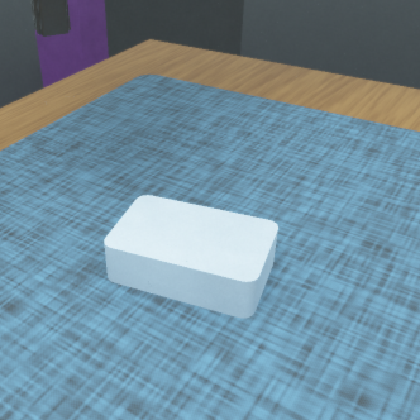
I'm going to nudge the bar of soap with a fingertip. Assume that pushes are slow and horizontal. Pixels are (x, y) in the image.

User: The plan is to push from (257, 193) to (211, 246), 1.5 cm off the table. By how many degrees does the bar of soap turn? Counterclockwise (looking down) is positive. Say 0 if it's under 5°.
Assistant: -25
